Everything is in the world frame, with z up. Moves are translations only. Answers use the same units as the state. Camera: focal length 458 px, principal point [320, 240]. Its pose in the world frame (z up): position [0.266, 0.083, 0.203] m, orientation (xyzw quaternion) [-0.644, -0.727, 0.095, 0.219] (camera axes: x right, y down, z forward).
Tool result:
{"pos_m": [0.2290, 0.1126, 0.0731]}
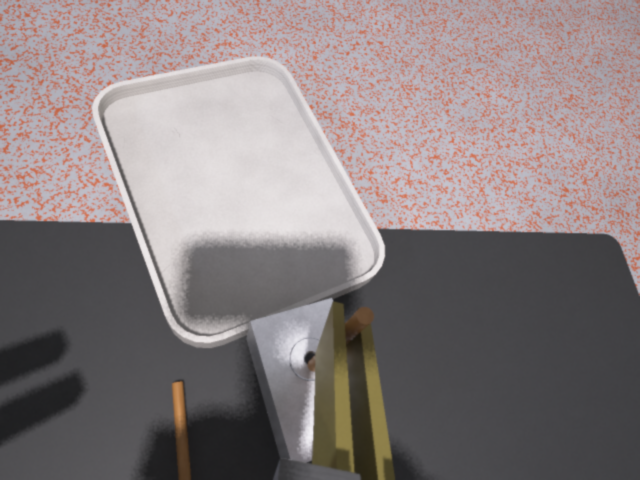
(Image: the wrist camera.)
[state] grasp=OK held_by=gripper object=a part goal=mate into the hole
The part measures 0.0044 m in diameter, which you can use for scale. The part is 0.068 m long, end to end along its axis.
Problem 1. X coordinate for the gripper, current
0.2290 m
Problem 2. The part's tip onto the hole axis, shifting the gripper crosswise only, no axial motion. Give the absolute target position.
[0.2265, 0.1115, 0.0731]
